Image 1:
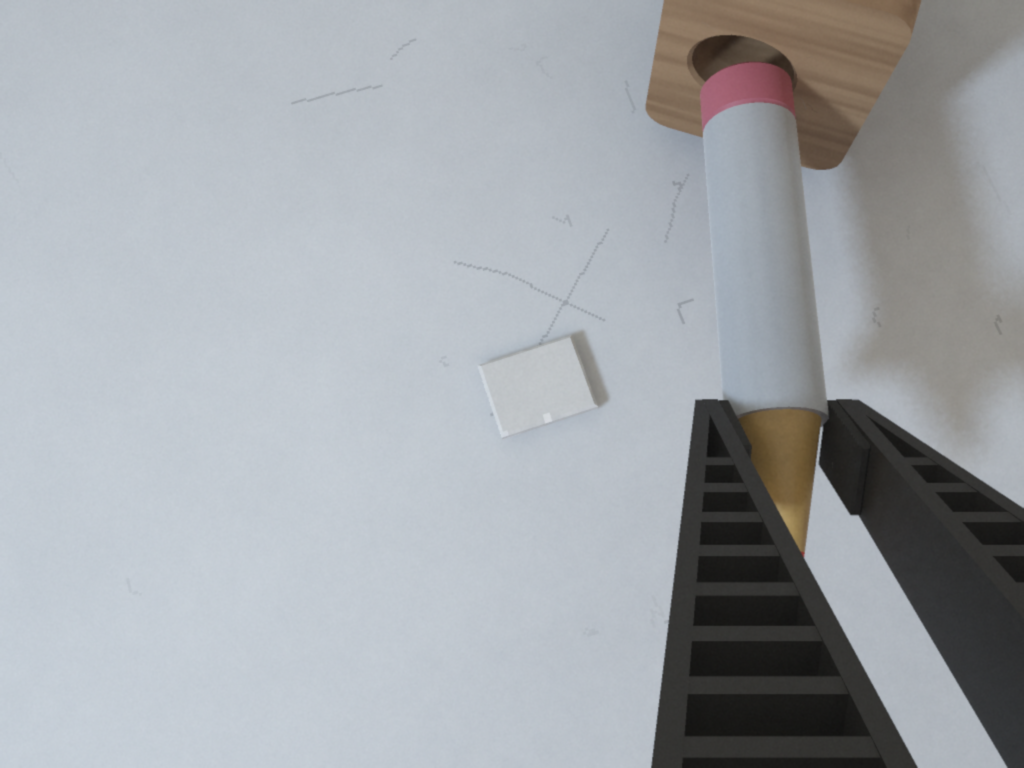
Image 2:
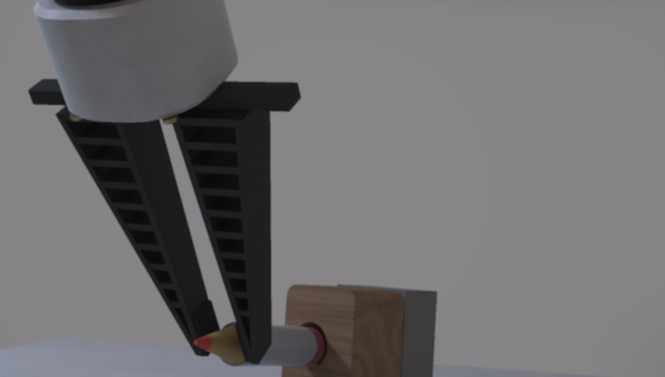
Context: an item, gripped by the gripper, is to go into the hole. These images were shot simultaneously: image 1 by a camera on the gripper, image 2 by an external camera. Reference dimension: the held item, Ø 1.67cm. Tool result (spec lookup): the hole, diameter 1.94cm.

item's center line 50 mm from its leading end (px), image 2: [255, 344]
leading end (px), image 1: [745, 86]
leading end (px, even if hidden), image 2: [308, 346]
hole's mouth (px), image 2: [309, 345]
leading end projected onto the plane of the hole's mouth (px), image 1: [748, 74]

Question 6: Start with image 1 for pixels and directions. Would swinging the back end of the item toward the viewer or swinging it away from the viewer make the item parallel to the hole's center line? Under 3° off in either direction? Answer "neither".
away
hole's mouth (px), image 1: [741, 71]
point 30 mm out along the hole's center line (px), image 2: [260, 346]
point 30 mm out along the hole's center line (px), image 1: [695, 210]
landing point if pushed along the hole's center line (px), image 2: [312, 346]
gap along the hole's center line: 2.6 mm
